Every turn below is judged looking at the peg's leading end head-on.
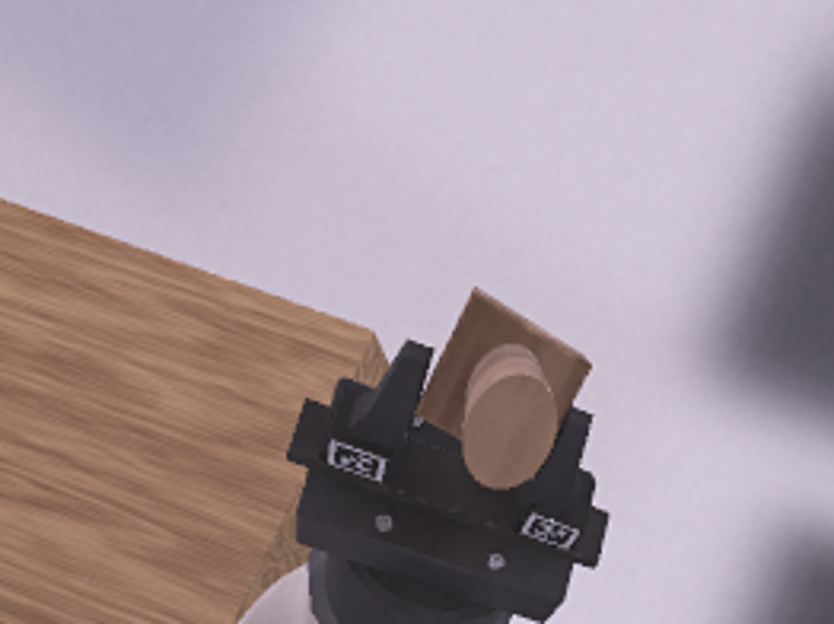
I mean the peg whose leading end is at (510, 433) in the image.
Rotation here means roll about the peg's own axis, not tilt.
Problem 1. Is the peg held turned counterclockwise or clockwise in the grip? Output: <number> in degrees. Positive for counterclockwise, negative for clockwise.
-8.9
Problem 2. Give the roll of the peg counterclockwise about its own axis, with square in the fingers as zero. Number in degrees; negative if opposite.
-8.9
